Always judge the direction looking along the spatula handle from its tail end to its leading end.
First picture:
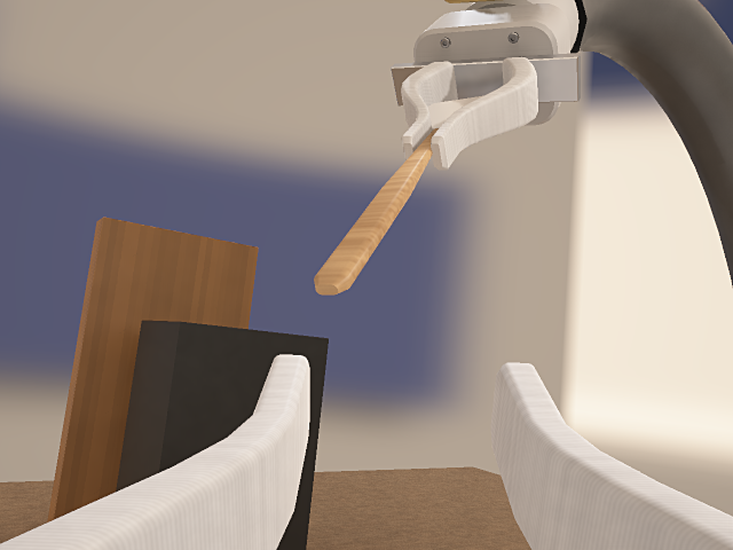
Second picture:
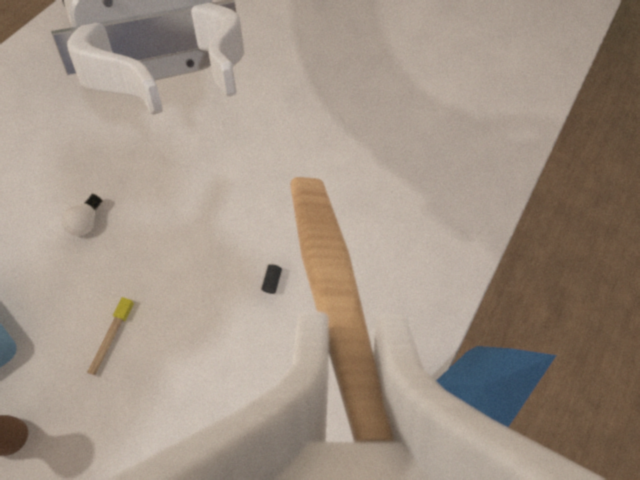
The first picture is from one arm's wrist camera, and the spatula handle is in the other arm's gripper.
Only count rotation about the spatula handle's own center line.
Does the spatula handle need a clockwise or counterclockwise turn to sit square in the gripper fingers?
counterclockwise

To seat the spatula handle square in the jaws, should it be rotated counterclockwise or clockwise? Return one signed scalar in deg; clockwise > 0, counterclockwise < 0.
-5
